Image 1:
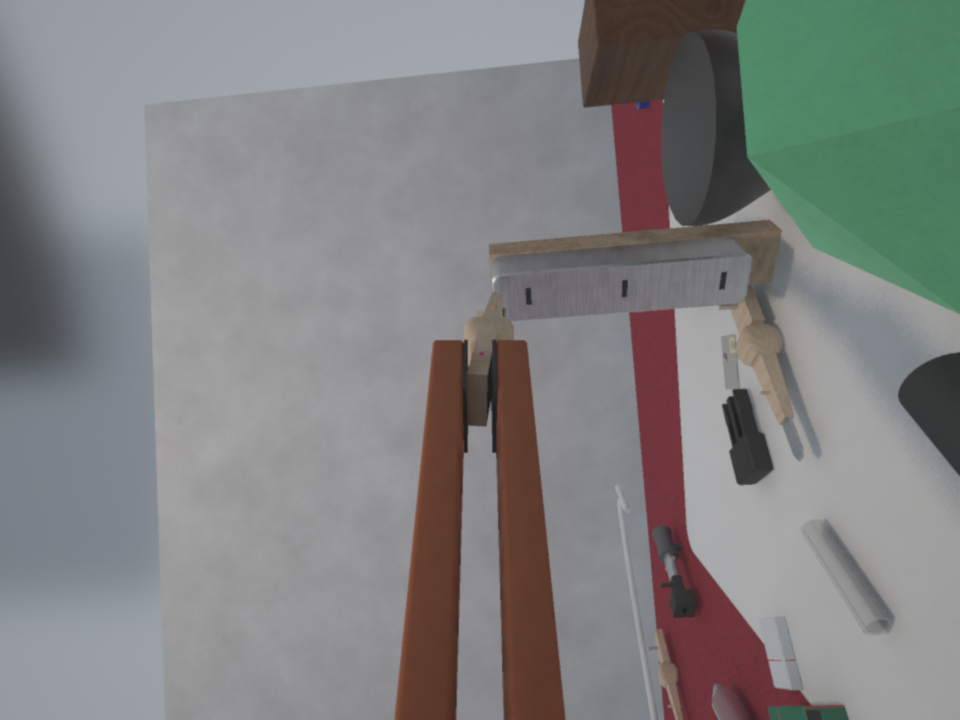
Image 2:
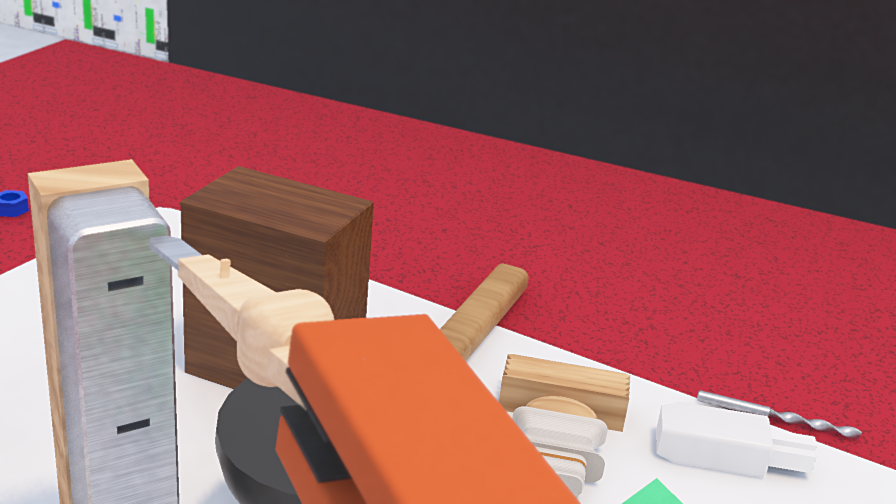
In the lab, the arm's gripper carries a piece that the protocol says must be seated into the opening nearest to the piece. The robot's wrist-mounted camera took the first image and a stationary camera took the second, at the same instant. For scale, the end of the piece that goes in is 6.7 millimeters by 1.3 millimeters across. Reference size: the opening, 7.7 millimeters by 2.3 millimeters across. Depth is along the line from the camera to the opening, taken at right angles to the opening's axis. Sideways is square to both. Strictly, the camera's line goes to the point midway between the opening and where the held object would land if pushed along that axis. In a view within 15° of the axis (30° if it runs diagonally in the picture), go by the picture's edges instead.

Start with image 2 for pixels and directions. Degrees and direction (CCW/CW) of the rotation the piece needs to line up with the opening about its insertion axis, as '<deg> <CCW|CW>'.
6 CCW

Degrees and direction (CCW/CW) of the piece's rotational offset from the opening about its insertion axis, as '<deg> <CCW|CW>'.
6 CW

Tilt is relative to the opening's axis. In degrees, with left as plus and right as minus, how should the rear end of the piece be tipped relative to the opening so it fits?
+8°

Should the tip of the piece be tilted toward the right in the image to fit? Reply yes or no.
yes

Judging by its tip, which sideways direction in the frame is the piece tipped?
Left

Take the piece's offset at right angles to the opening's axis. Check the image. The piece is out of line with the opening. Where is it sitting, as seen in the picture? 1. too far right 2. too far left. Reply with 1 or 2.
1

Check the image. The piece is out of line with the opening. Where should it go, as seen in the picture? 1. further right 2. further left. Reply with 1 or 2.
2

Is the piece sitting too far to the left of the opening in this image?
No

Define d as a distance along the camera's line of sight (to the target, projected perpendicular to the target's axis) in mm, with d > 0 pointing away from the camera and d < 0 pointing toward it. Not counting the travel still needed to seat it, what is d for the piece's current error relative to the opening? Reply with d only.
-6.3
